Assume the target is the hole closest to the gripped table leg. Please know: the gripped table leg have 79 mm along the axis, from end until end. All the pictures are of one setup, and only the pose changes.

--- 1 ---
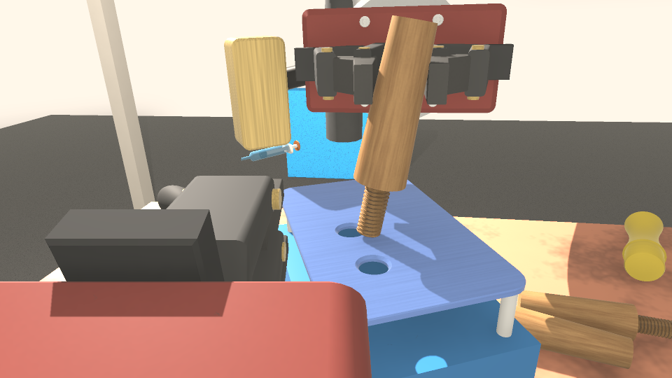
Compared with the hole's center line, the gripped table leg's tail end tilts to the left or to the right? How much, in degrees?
Right, 11°
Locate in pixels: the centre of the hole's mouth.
(350, 229)
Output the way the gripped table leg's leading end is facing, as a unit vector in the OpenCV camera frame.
[-0.16, 0.91, 0.37]

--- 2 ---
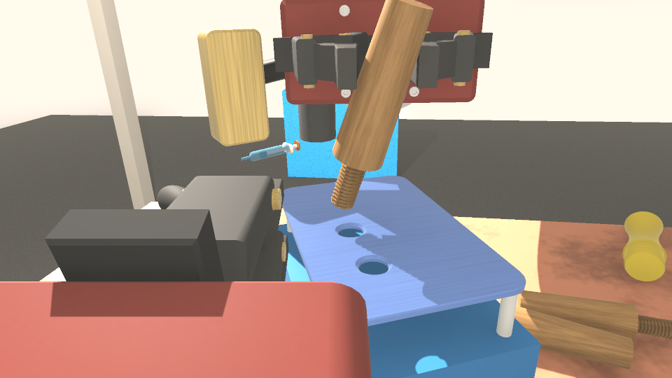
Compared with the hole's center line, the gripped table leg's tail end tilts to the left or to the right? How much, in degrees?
Right, 17°
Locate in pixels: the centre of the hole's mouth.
(350, 229)
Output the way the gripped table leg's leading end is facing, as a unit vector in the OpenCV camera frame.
[-0.26, 0.81, 0.52]
